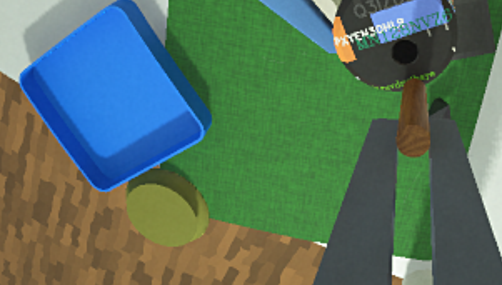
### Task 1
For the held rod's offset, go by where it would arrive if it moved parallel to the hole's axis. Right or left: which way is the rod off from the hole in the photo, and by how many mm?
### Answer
Right, 3 mm
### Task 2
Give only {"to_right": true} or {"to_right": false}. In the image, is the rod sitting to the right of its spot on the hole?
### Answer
{"to_right": true}
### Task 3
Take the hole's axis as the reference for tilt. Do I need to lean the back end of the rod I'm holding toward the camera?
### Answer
No.
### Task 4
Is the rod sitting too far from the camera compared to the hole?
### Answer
Yes
